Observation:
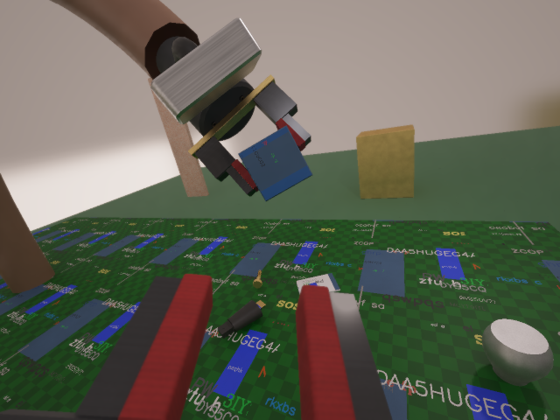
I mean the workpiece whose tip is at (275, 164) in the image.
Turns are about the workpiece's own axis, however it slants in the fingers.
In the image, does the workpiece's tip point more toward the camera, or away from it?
Toward
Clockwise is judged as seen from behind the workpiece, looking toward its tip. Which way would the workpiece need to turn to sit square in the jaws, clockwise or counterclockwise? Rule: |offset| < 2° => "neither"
Clockwise
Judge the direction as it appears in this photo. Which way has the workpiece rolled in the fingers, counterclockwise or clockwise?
Clockwise
